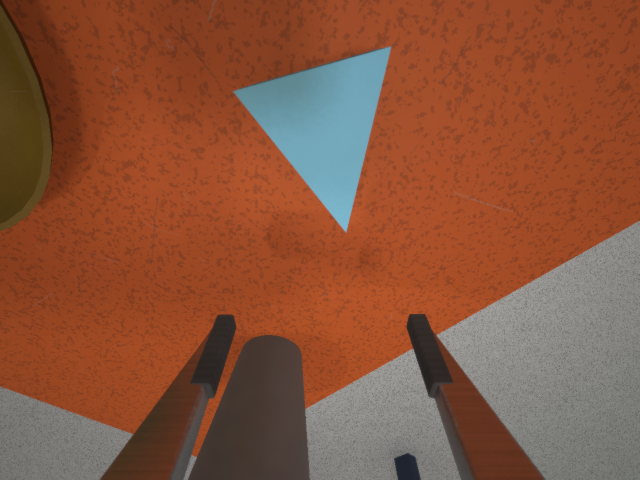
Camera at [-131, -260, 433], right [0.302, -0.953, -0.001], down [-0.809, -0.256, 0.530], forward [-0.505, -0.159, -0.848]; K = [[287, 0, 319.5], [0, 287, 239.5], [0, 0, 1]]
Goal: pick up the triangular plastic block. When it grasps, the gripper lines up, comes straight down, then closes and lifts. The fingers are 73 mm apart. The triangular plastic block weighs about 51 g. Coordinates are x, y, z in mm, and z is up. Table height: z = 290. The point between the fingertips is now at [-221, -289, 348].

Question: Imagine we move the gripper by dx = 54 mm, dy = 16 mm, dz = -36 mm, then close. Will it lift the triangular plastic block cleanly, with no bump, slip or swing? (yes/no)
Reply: yes

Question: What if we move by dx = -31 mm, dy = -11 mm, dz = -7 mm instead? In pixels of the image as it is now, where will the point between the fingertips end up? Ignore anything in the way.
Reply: [322, 355]

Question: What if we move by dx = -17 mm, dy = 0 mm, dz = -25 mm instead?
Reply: [311, 306]

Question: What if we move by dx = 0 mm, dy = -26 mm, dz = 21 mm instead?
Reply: [386, 379]

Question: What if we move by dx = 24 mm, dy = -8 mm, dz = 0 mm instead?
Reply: [360, 284]

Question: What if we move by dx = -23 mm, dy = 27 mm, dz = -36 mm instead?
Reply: [262, 289]

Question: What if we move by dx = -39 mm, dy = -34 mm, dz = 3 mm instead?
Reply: [361, 391]

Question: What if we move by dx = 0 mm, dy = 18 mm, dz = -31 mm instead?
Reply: [286, 266]
